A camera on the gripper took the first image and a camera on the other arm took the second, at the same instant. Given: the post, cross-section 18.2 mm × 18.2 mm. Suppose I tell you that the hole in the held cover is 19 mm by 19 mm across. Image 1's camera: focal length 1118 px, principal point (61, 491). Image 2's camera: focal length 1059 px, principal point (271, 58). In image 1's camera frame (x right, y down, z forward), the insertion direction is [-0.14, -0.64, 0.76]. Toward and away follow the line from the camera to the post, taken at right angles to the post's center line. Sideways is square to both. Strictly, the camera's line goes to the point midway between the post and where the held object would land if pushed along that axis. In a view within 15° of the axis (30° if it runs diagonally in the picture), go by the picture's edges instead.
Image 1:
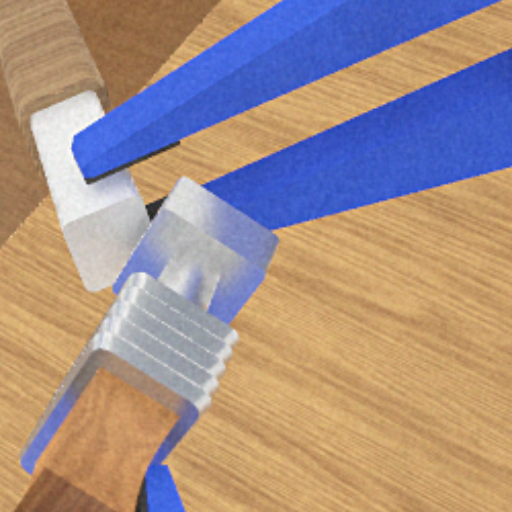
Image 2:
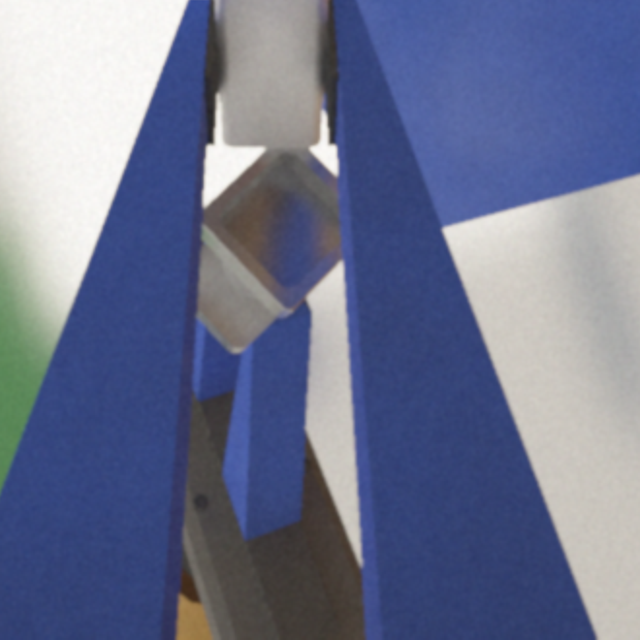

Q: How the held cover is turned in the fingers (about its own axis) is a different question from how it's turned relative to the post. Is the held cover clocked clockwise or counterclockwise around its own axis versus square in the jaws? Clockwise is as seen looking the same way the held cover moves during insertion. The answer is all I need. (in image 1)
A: Clockwise
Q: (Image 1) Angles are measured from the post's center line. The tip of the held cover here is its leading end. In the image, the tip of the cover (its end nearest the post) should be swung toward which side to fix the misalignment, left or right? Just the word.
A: left
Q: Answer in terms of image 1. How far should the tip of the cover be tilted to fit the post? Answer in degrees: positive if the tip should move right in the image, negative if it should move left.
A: -28°
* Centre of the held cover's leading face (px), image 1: (203, 248)
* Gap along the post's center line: 9.8 mm
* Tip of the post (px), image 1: (113, 245)
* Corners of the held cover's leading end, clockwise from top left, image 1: (182, 173), (283, 238), (223, 317), (129, 257)
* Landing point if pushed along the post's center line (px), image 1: (193, 226)
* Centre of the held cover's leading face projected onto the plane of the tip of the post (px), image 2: (289, 182)
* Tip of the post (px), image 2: (271, 111)
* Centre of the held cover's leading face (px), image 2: (288, 218)
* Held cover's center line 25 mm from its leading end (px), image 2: (275, 240)
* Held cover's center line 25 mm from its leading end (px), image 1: (169, 315)
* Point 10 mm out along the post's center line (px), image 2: (271, 148)
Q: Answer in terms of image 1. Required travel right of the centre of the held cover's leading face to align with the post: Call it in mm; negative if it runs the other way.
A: -17.1
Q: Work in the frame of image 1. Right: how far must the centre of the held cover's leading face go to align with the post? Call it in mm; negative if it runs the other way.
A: -17.1
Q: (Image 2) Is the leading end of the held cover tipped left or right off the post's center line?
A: Right
